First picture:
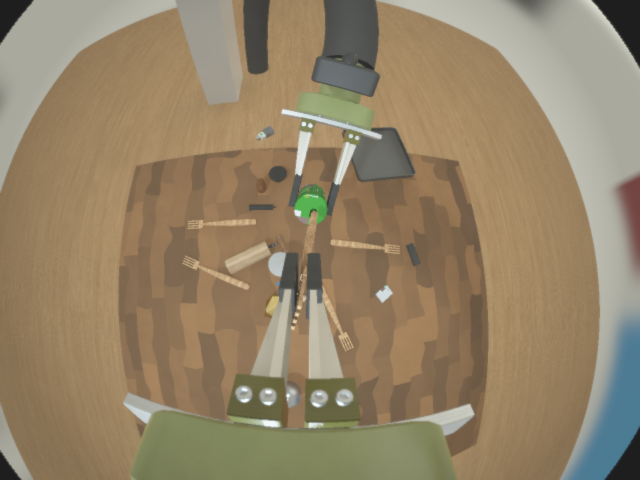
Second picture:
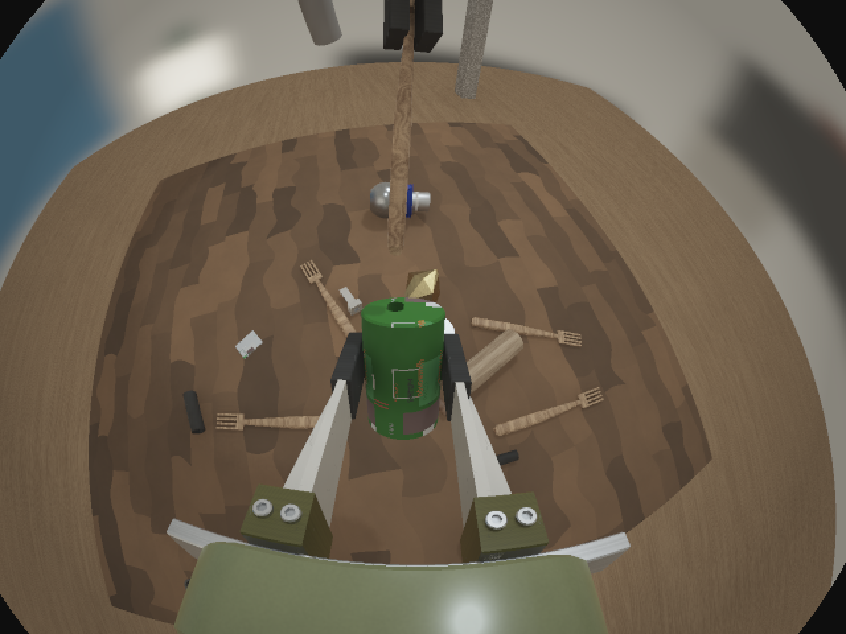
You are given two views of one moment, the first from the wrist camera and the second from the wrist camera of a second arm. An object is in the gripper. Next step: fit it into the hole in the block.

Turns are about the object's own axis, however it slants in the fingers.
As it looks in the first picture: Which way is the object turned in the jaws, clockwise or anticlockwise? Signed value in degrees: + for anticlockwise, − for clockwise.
-13

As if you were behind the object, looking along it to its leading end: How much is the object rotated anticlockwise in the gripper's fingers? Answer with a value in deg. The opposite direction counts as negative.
-13

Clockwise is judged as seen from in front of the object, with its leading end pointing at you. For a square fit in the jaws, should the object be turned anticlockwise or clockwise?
clockwise
